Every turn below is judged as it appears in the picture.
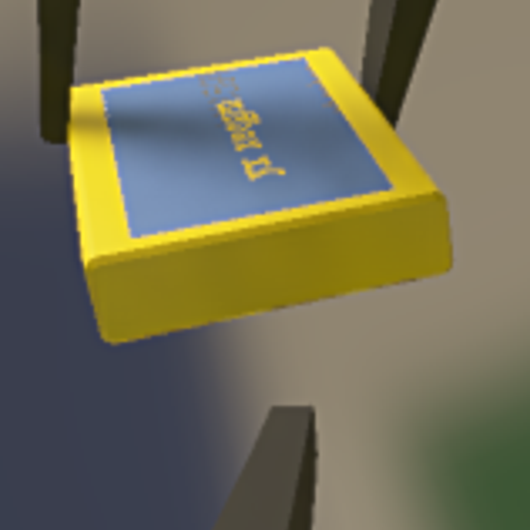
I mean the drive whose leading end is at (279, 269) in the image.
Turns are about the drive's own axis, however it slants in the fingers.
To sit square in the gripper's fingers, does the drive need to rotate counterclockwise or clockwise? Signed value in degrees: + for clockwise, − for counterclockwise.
17
